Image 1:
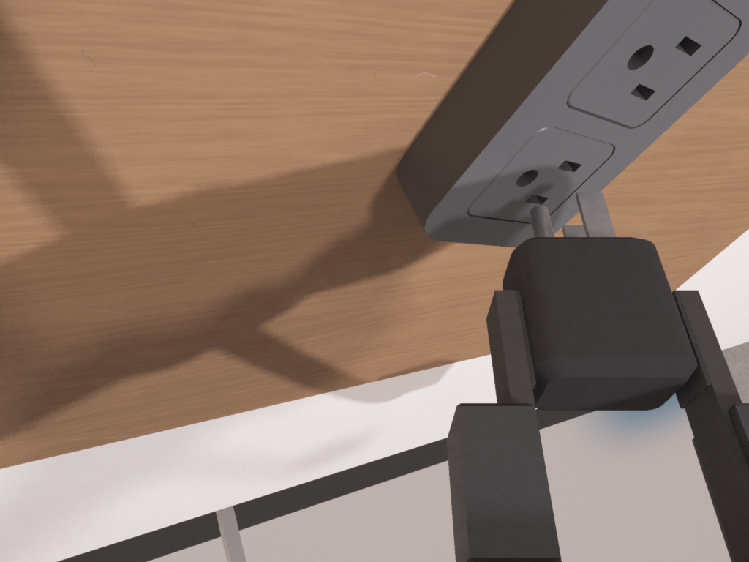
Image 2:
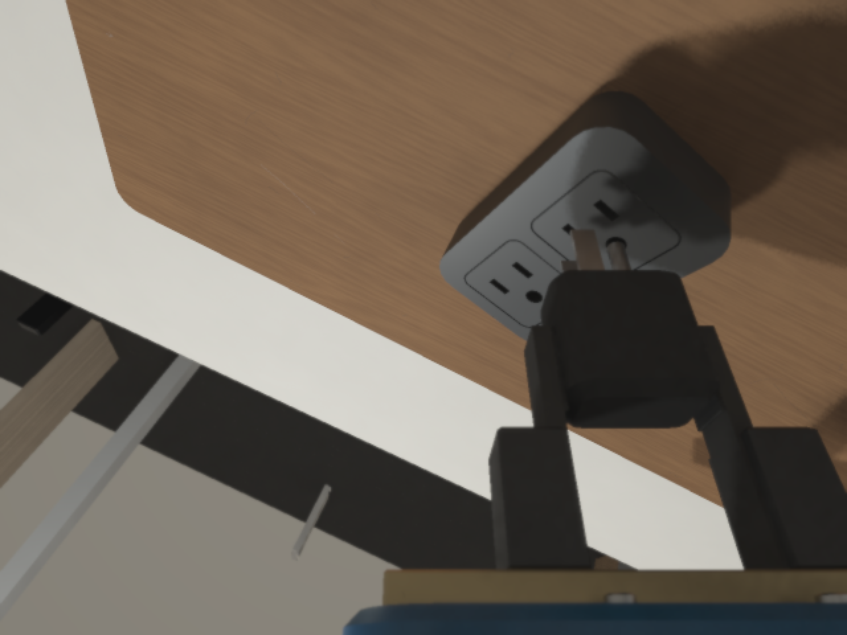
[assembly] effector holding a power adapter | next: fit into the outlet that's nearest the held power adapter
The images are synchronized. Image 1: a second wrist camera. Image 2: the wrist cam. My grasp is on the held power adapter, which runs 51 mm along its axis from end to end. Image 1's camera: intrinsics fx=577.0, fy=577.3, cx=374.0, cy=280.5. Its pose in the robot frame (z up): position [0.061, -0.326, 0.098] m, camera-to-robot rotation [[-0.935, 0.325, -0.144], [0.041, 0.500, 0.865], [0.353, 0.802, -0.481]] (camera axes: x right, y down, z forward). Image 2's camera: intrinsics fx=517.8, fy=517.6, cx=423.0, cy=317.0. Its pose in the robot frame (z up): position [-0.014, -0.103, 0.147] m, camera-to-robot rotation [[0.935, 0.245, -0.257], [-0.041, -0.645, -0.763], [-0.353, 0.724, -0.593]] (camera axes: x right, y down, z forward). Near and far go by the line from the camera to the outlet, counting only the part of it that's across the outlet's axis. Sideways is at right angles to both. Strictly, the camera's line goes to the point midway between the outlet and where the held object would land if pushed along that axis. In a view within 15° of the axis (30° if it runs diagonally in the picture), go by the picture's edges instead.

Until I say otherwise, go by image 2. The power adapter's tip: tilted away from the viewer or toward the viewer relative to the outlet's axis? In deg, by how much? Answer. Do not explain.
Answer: Toward, 6.1°
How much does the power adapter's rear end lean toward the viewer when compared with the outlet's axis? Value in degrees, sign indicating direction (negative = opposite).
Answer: -6.1
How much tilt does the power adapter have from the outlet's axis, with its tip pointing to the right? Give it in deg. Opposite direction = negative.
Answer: -20.2
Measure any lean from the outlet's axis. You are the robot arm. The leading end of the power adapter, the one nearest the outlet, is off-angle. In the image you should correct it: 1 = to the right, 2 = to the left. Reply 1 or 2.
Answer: 1
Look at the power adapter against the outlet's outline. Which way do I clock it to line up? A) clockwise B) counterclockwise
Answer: A
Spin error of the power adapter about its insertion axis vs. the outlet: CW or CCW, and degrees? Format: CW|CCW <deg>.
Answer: CCW 31.5
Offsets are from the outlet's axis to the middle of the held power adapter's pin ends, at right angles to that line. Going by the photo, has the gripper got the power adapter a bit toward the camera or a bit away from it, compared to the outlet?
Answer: A bit toward the camera, 2 mm.
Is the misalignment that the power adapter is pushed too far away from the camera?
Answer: No
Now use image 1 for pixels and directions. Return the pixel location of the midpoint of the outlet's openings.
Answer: [541, 181]
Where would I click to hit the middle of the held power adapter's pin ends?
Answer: [561, 210]
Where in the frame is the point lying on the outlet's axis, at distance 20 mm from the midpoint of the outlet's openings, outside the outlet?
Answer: [581, 239]
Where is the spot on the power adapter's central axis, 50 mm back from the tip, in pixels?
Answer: [605, 389]
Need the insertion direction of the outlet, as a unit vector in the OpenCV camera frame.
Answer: [-0.35, -0.80, 0.48]
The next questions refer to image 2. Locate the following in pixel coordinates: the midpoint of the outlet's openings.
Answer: [602, 232]
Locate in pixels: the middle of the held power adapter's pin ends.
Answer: [594, 246]
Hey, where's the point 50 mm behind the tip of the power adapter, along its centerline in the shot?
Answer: [635, 408]
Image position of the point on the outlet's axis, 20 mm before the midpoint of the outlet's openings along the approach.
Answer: [591, 278]
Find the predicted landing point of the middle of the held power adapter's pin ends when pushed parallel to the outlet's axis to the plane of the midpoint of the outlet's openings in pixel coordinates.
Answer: [599, 226]
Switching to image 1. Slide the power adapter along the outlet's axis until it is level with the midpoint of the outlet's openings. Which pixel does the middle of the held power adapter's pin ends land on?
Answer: [544, 184]
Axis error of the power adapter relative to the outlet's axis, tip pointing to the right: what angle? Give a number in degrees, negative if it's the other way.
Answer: +14.7
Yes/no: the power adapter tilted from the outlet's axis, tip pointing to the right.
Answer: Yes
